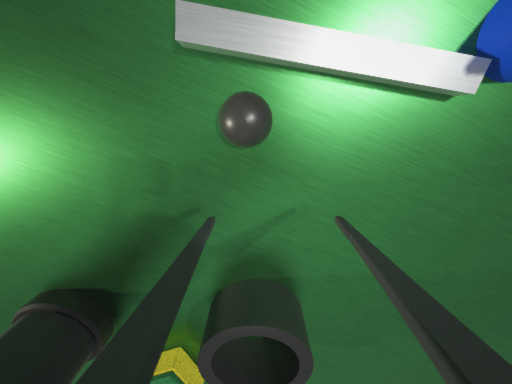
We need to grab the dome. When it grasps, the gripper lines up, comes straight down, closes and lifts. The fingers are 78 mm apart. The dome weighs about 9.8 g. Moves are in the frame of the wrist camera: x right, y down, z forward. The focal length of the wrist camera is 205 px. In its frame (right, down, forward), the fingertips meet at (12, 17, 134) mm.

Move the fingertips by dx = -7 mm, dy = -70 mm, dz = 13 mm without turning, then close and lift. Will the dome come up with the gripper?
Yes

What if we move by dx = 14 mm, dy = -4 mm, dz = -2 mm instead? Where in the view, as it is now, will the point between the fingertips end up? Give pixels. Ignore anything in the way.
(296, 212)

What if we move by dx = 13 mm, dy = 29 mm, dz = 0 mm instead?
(295, 263)
